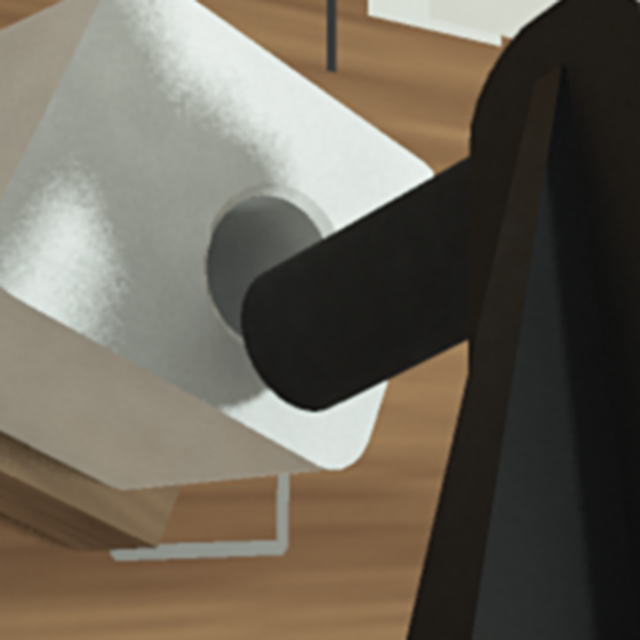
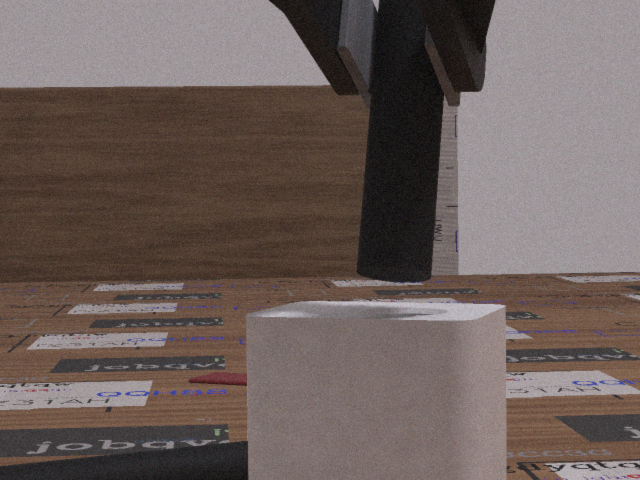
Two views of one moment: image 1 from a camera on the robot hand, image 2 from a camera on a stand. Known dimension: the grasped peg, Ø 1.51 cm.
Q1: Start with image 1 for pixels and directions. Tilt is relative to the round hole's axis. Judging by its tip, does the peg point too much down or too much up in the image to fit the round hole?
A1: down
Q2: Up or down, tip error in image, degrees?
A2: Down 13°
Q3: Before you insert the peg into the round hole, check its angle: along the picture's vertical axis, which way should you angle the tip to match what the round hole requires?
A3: Up
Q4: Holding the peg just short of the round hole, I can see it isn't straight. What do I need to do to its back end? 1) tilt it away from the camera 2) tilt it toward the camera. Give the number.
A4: 2
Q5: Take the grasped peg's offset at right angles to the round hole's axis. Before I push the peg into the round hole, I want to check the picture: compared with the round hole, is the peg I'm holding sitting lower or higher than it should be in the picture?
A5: lower
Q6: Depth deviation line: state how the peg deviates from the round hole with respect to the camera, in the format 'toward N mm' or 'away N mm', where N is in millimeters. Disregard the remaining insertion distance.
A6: toward 5.0 mm
